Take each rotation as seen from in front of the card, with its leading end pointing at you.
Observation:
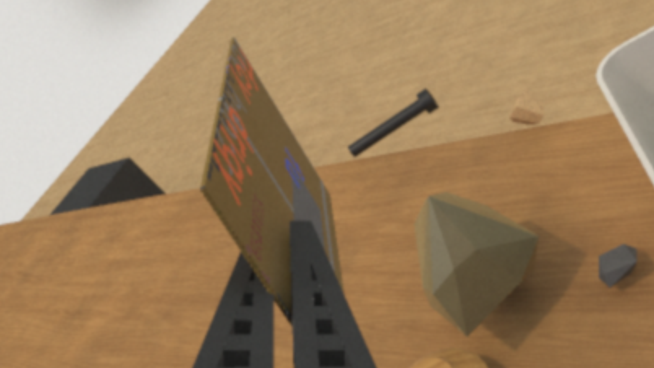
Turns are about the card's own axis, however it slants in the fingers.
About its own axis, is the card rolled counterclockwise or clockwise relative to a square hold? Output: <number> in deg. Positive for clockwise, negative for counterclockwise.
29
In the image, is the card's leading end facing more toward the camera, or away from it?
Away
